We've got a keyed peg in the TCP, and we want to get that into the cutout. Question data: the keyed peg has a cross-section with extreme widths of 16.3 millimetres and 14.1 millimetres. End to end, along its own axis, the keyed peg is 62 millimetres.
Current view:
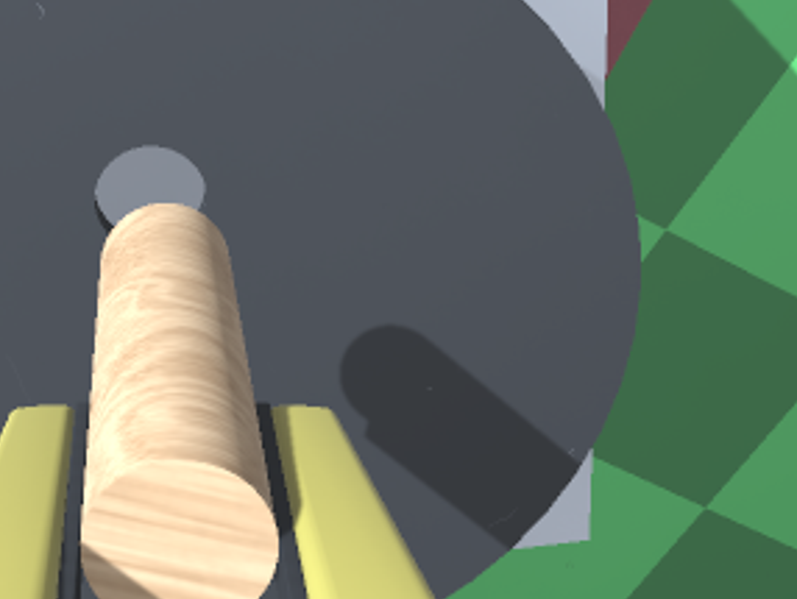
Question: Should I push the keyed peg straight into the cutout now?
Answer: Not yet. Tilt the keyed peg's back end 7° away from the camera, pivoting on its leading end. Turn it 23° counterclockwise, as seen from its back end. Move the keyed peg 1.2 mm left and 4.6 mm away from the camera. Then guide it straight in.
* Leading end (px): (165, 265)
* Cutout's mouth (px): (150, 199)
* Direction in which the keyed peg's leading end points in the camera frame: [0.00, -0.44, 0.90]
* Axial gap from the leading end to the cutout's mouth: 29.0 mm
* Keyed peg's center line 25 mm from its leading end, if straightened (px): (174, 380)
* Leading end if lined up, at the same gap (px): (157, 303)
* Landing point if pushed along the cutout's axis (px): (157, 165)
